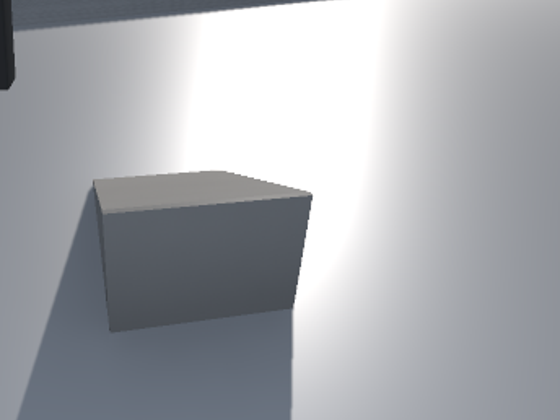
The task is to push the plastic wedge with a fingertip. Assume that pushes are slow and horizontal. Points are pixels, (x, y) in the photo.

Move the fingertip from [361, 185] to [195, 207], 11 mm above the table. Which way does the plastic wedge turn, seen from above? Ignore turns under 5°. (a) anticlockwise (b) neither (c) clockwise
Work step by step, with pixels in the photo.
In the photo, it goes mostly left.
The center of mass is at [185, 224]. Projected to the push's height, it's at [184, 233].
The push's line passes above the center of mass.
Pushing left, above the center of mass, turns it counterclockwise.
Answer: a
